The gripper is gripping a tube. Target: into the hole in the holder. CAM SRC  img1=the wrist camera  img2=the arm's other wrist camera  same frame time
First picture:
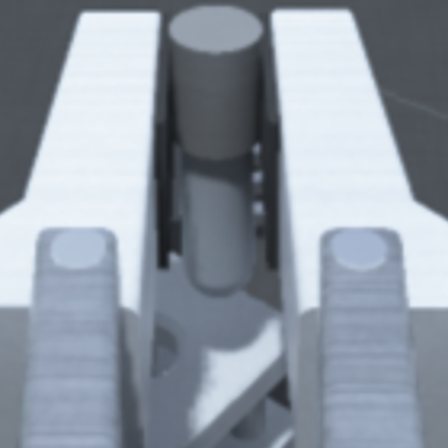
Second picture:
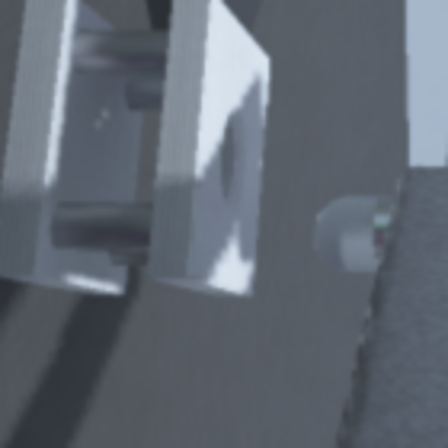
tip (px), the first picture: (218, 288)
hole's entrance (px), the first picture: (141, 343)
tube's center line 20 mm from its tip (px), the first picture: (216, 150)
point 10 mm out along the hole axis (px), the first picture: (138, 279)
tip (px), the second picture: (314, 233)
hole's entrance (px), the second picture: (233, 158)
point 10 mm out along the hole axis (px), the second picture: (321, 159)
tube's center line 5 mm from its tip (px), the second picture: (357, 234)
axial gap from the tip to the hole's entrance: 8.7 mm
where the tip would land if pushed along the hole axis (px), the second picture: (240, 232)
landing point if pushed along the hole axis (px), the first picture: (219, 344)
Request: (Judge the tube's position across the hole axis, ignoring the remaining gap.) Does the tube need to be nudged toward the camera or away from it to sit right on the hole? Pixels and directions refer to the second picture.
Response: Toward it
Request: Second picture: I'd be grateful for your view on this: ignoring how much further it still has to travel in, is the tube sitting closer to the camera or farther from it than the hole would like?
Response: farther
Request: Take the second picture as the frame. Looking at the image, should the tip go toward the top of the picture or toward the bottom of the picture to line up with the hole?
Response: up
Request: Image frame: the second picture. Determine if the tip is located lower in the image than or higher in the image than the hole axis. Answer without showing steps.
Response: lower
